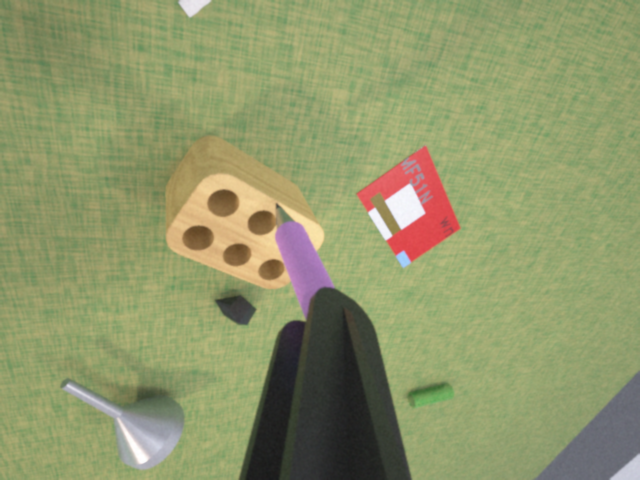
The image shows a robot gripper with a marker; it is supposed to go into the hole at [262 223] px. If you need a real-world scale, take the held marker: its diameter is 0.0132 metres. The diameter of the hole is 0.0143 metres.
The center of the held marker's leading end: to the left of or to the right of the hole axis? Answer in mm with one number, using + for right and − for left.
9.8
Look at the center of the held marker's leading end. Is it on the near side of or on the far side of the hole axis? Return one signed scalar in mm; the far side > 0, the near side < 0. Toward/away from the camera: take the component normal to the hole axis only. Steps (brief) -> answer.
Leading end at [276, 204], hole at [262, 223]
Gap along the axis ≈ 0.8 mm
Pushed straight in, it lands at [276, 203]
Its miss has a component of 13.2 px to the near side
Scale that way ≈ 1.77 px/mm
Offset = 13.2 / 1.77 = 7.5 mm
So: -7.5
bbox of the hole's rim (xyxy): [247, 210, 276, 235]
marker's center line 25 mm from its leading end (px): [289, 232]
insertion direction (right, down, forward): [-0.32, -0.56, 0.77]
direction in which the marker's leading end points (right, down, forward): [-0.31, -0.55, 0.78]
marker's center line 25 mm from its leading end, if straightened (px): [289, 232]
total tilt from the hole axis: 1 deg
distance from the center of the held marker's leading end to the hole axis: 12.3 mm
